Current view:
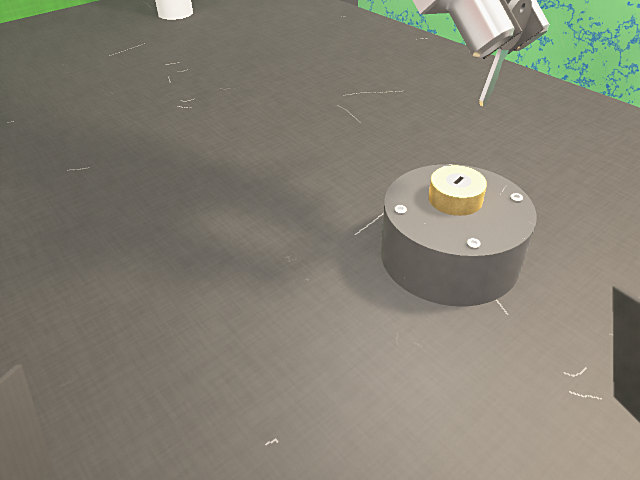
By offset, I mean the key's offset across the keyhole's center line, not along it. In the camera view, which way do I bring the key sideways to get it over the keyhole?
To the left

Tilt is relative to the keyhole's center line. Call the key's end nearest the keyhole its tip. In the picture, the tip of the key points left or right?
left

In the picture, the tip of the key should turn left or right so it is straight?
right

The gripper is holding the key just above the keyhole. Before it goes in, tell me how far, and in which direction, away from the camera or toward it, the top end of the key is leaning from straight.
10 degrees, away from the camera
